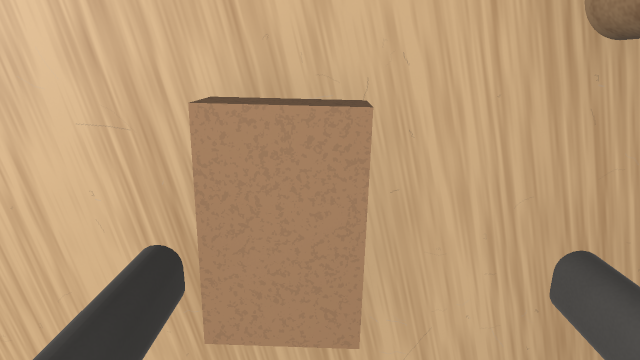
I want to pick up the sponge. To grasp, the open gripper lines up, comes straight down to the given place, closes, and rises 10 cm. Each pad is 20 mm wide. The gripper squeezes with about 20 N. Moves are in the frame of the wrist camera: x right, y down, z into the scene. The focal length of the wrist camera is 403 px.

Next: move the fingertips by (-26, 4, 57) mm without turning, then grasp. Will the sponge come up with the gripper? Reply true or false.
true

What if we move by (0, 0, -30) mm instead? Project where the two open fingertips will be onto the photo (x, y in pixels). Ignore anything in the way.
(141, 304) and (626, 312)
